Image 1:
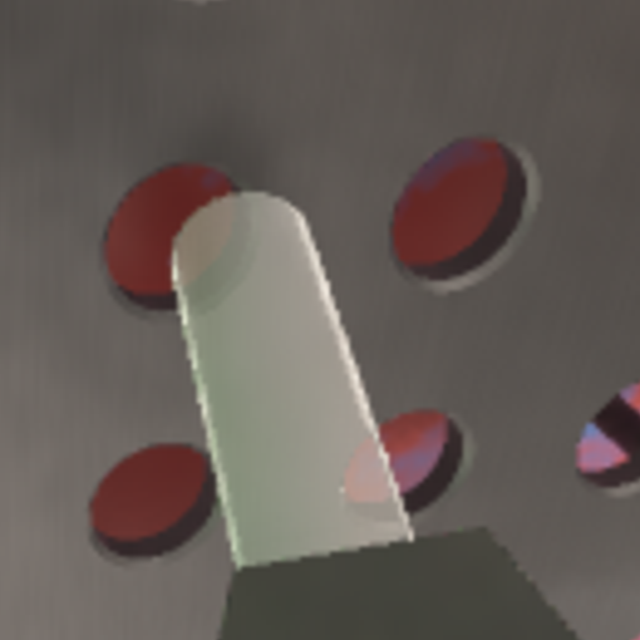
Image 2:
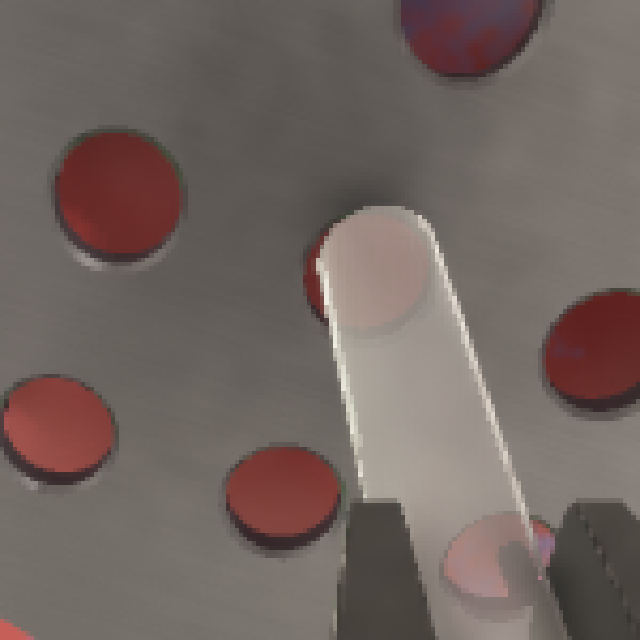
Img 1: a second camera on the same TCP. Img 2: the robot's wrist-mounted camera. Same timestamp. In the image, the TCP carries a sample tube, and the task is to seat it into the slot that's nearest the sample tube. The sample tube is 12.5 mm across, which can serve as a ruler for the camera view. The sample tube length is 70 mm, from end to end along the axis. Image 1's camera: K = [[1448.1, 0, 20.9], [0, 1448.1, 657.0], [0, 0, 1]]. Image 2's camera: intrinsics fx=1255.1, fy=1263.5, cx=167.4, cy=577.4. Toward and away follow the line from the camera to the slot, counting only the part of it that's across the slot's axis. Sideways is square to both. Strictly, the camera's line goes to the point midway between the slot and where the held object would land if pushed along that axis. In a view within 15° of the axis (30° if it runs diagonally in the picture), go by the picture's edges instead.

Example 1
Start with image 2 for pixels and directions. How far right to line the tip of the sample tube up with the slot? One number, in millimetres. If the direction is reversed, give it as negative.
-1.5
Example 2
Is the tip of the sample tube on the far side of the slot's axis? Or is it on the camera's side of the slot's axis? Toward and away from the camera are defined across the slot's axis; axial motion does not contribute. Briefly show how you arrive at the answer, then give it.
Image 2: tip at (376, 255), slot at (367, 280)
Image 1: tip at (239, 249), slot at (181, 244)
Let g be the gap along the axis, d the offset away from image 2's camera, and s the offset to the right in image 2
s ≈ 1.5 mm
In image 2 it looks -2.3 mm out along the axis: 0.31 g + 0.95 d - 0.02 s = -2.3
In image 1 it looks 3.8 mm out along the axis: 0.53 g - 0.11 d + 0.84 s = 3.8
Solving: g = 4.0 mm, d = -3.7 mm
Answer: camera's side
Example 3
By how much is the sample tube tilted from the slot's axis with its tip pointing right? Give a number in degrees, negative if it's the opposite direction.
0
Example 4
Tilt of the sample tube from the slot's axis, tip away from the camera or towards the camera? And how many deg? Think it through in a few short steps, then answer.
Tip at (376, 255)
50 mm back along its center line: (466, 595)
If it were straight, that would be at (429, 459)
The difference has a component of 151.5 px away from the camera
At about 11.73 px/mm, that's 151.5 / 11.73 = 12.9 mm
Its back end leans asin(12.9 / 50) = 15° that way, so its tip points towards the camera
Answer: towards, 15°
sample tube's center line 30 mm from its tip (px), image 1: (300, 469)
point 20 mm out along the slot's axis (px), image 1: (268, 344)
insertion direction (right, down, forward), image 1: [-0.27, -0.62, 0.74]
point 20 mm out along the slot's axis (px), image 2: (382, 344)
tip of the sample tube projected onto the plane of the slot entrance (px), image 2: (373, 244)
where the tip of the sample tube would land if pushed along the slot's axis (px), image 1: (222, 231)
